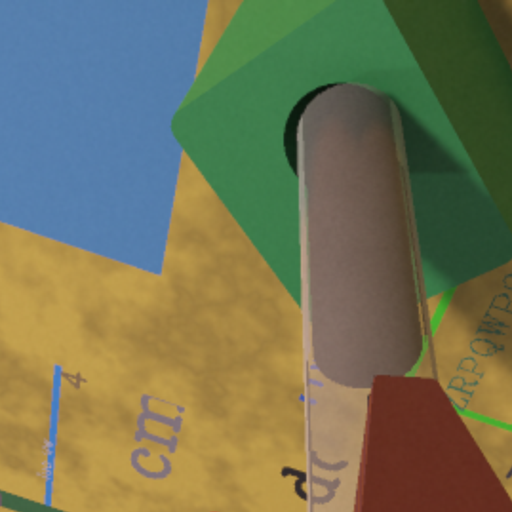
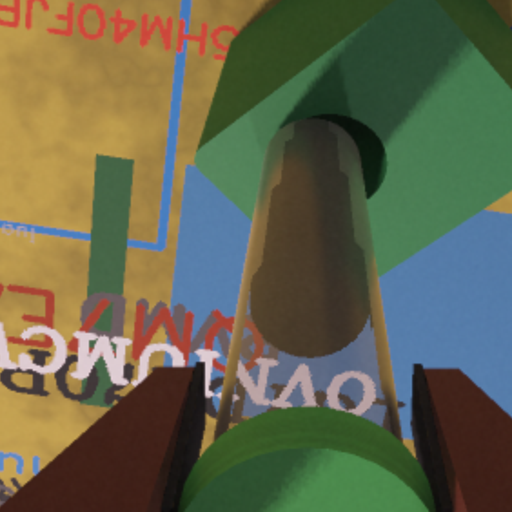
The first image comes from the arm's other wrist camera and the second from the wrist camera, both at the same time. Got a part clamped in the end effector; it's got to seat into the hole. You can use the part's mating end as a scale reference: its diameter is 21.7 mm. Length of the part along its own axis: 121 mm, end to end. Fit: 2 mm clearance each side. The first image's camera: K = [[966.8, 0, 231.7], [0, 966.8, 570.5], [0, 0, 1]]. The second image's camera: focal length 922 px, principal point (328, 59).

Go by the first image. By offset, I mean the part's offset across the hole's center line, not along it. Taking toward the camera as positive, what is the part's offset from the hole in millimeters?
4.3 mm

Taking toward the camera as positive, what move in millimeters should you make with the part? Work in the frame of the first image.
-4.3 mm

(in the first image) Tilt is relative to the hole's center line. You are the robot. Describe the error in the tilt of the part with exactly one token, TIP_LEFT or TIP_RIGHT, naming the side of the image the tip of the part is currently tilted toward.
TIP_LEFT

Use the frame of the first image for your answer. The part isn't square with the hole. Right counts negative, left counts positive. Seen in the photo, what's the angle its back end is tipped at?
-13°

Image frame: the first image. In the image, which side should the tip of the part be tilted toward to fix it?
Right
